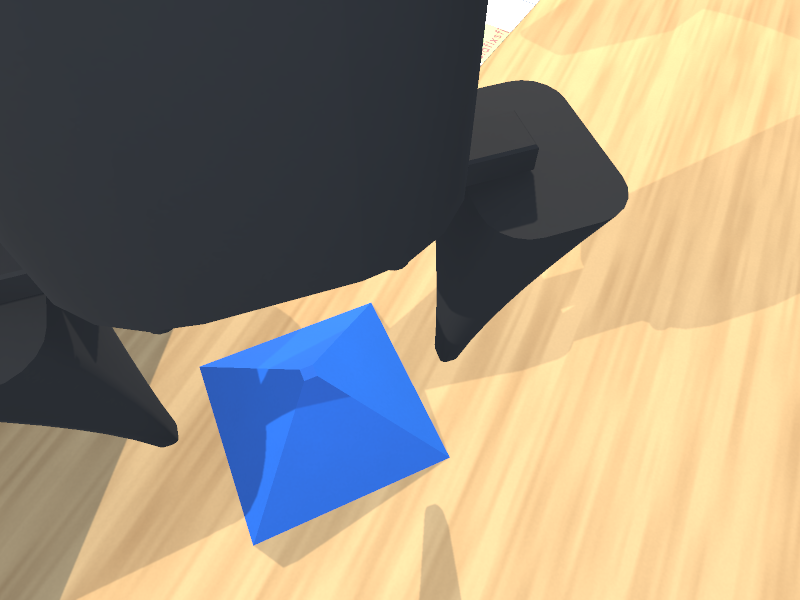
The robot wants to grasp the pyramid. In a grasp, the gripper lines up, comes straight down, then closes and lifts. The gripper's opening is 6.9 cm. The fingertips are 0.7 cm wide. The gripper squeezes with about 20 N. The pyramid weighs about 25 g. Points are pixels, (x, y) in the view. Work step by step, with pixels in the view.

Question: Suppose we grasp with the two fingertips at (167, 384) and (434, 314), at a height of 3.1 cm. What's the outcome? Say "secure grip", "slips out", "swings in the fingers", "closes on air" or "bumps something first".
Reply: Way in: clear.
Between the pads: nothing. They close 0.7 cm short of it.
Answer: closes on air
